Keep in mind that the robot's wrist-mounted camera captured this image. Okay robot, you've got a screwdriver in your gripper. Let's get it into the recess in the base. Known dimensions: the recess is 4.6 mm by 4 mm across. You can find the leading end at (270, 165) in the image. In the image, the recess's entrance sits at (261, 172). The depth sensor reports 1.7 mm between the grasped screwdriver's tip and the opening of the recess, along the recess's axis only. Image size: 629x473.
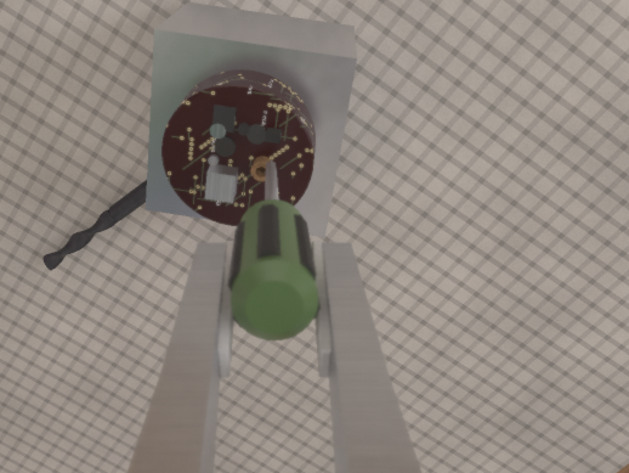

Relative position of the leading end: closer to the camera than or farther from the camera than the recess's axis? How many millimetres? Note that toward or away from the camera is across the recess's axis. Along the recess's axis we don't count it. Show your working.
Leading end at (270, 165), recess at (261, 172)
Gap along the axis ≈ 1.7 mm
Pushed straight in, it lands at (271, 163)
Its miss has a component of 10.7 px closer to the camera
Scale that way ≈ 2.54 px/mm
Offset = 10.7 / 2.54 = 4.2 mm
Answer: Closer, 4.2 mm
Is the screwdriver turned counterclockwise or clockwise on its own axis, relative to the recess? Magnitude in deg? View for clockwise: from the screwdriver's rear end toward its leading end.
Unclear from this view: somewhere between 3° counterclockwise and 32° counterclockwise. I'd look again from closer, or from another side.
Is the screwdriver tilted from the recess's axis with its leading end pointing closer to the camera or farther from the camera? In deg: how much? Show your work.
If it were straight, the screwdriver would be seen about 24° from end-on
It's seen about 14° from end-on
Its rear end leans 24 - 14 = 10° closer to the camera, so its leading end points farther from the camera
Answer: Farther, 10°
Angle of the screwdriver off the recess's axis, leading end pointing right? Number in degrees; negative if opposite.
-3
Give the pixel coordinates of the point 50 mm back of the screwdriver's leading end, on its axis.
(272, 206)
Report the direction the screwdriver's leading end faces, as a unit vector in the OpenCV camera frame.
[-0.01, -0.26, 0.97]
